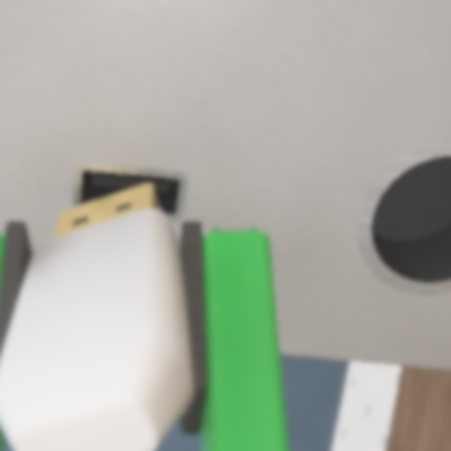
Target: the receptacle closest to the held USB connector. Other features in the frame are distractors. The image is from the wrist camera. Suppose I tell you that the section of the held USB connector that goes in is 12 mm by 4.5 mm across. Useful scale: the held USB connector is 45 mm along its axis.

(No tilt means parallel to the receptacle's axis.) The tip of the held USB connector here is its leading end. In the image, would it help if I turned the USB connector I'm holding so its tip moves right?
Yes
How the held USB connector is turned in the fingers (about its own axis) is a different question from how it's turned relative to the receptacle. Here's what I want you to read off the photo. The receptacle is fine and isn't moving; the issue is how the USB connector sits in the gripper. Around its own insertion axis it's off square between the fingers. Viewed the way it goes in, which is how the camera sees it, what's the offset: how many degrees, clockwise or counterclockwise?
19 degrees counterclockwise
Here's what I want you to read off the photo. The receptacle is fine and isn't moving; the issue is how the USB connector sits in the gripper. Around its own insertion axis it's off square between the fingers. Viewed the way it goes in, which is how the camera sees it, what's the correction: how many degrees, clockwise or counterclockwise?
19 degrees clockwise
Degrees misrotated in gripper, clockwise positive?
-19°
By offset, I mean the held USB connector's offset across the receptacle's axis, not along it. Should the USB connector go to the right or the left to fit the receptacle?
It should go to the right.
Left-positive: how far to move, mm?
-1.8 mm
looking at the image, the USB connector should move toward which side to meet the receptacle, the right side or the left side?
the right side
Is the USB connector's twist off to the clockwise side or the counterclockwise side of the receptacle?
counterclockwise
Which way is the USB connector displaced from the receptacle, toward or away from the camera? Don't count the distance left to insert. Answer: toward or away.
away
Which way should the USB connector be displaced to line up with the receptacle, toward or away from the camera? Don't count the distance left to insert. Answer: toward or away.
toward
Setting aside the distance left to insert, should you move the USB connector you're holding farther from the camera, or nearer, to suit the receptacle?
Nearer
